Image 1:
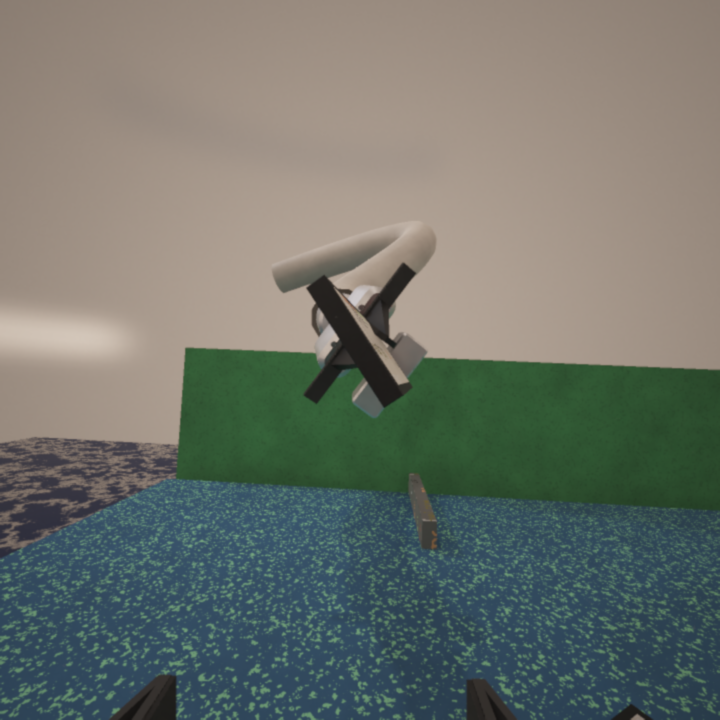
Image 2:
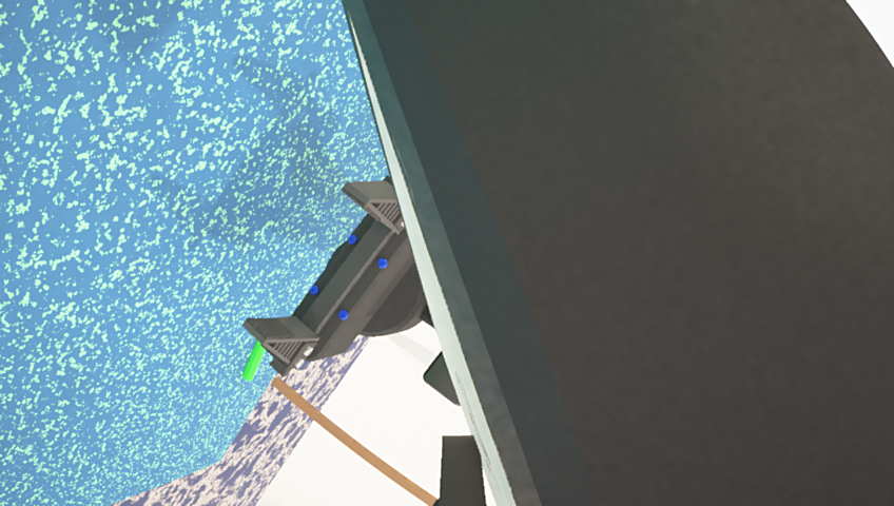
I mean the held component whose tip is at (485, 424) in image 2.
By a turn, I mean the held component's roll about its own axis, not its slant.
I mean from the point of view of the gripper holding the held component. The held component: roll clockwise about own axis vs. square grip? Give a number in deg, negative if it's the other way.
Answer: -19
